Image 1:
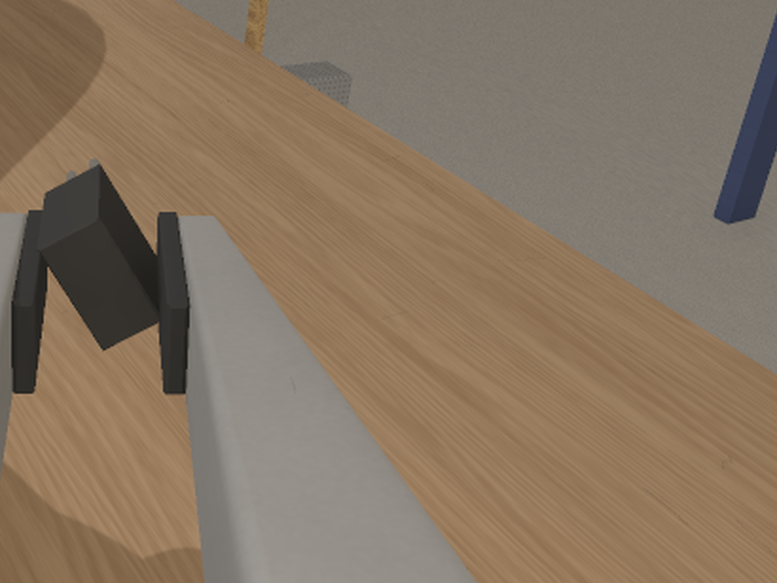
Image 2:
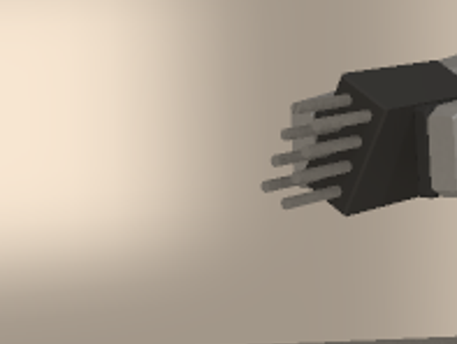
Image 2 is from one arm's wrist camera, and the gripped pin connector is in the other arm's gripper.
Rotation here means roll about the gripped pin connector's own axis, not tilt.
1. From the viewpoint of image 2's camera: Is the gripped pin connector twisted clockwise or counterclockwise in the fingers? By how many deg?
clockwise, 30.8°
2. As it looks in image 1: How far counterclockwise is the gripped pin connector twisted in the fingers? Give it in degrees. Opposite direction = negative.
30.8
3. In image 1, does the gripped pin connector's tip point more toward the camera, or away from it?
away
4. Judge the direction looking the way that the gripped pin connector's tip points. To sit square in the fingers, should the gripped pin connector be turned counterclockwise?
no
